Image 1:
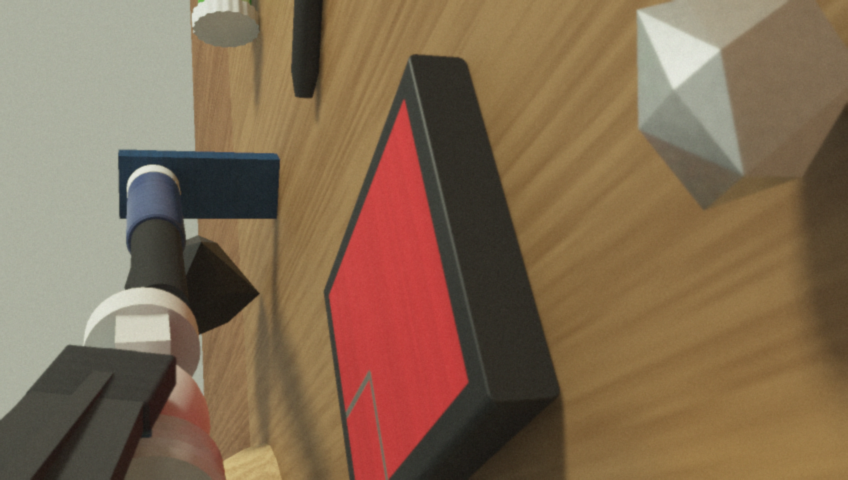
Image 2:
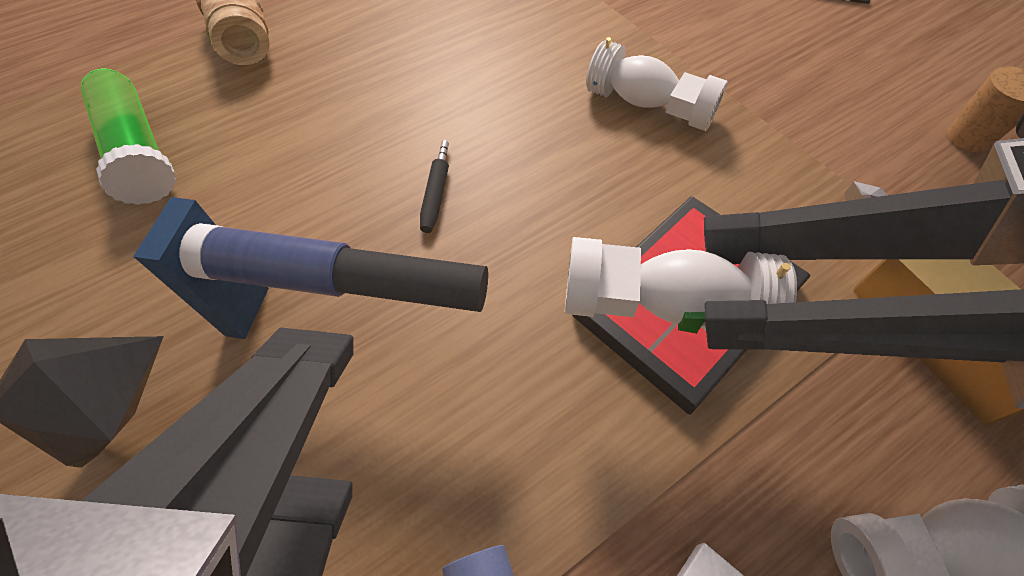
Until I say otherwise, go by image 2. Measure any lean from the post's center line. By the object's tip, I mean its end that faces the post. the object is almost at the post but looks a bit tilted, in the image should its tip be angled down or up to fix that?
its tip should be angled up.
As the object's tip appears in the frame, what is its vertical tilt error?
Tip tilted down
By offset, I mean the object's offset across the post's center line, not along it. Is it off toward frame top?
Yes
